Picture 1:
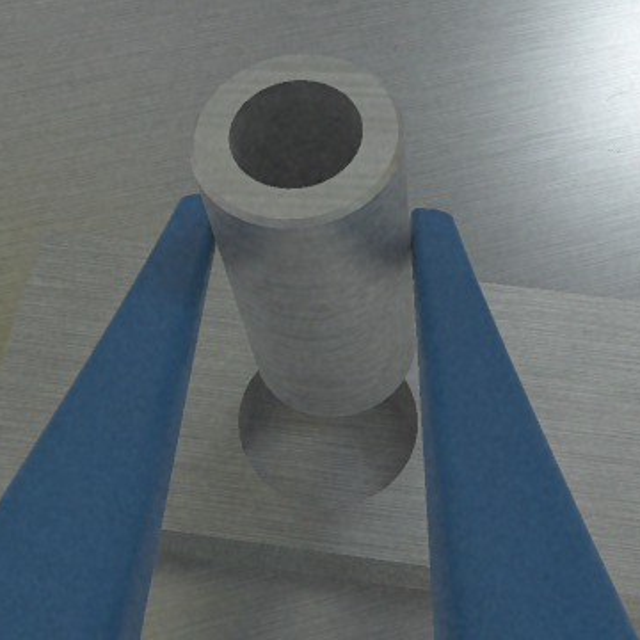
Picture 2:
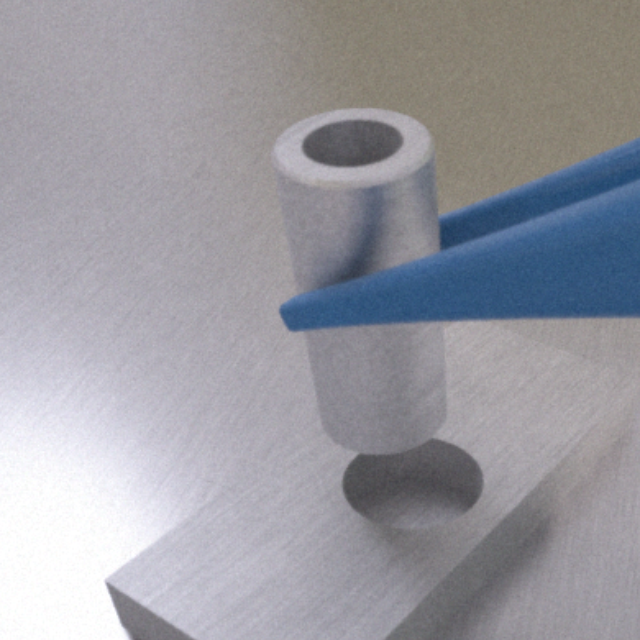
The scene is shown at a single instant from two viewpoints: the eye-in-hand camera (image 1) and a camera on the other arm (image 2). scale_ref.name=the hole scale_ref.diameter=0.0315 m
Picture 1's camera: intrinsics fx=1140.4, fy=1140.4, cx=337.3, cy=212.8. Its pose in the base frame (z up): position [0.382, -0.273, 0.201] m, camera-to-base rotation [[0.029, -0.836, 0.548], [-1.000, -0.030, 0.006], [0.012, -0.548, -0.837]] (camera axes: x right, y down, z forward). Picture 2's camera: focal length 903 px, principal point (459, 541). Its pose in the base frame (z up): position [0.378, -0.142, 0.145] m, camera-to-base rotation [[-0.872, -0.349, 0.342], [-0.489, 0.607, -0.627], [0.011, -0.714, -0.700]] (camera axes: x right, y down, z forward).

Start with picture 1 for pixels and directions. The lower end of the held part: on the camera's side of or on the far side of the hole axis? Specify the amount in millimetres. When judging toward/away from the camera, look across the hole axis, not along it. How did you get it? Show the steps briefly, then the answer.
Picture 1: leading end at (334, 341), hole at (328, 419)
Picture 2: leading end at (384, 410), hole at (413, 480)
Let g be the gap along the axis, d the offset away from picture 1's camera, and s the offset to the right in picture 1
s ≈ 0.9 mm
In picture 1 it looks 12.9 mm out along the axis: 0.39 g + 0.92 d = 12.9
In picture 2 it looks 15.0 mm out along the axis: 0.76 g + 0.34 d + 0.55 s = 15.0
Solving: g = 15.8 mm, d = 7.3 mm
Answer: 7.3 mm to the far side
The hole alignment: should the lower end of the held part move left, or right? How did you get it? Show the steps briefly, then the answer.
Leading end at (334, 341), hole at (328, 419)
Gap along the axis ≈ 15.9 mm
Pushed straight in, it lands at (333, 381)
Its miss has a component of 4.8 px right
Scale that way ≈ 5.65 px/mm
Offset = 4.8 / 5.65 = 0.8 mm
Answer: left
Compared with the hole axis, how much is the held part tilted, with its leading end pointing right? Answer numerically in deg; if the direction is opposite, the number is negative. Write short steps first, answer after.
Leading end at (334, 341)
50 mm back along its center line: (302, 169)
If it were straight, that would be at (338, 166)
The difference has a component of 35.5 px left
At about 7.67 px/mm, that's 35.5 / 7.67 = 4.6 mm
Its top leans asin(4.6 / 50) = 5° that way, so its leading end points right
Answer: 5
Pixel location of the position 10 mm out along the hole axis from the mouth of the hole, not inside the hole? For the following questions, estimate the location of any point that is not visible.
(328, 395)
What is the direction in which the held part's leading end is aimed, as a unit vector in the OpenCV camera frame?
[0.08, 0.54, 0.84]
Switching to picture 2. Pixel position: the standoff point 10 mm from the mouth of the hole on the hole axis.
(412, 444)
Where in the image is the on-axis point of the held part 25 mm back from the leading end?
(372, 311)
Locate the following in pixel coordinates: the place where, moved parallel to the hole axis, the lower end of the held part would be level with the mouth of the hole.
(387, 468)
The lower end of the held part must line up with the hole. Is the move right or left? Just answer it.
right
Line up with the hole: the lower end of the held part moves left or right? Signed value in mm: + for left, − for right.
-5.7
